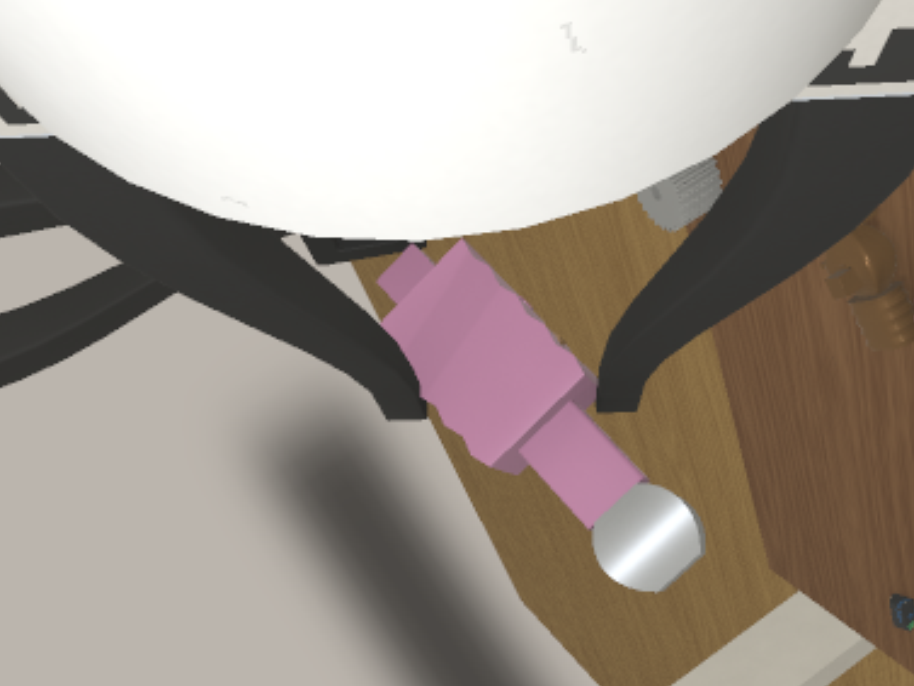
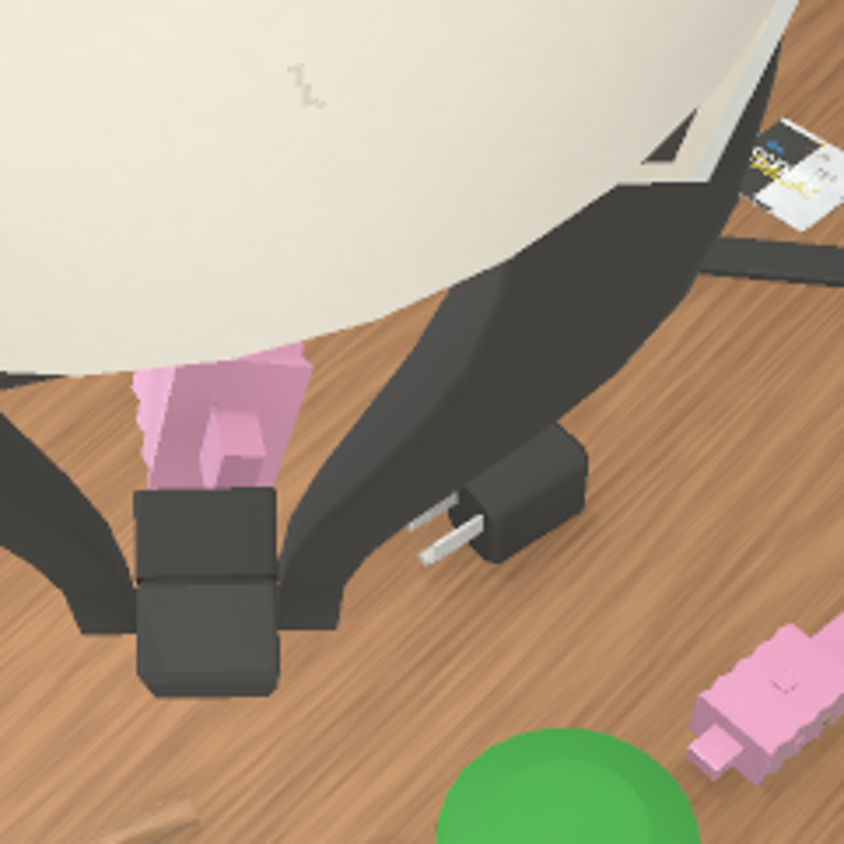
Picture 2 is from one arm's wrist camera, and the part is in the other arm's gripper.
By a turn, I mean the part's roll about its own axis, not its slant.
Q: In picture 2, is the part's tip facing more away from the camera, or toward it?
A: Toward

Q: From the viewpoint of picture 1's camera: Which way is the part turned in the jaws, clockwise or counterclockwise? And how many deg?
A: 18° counterclockwise
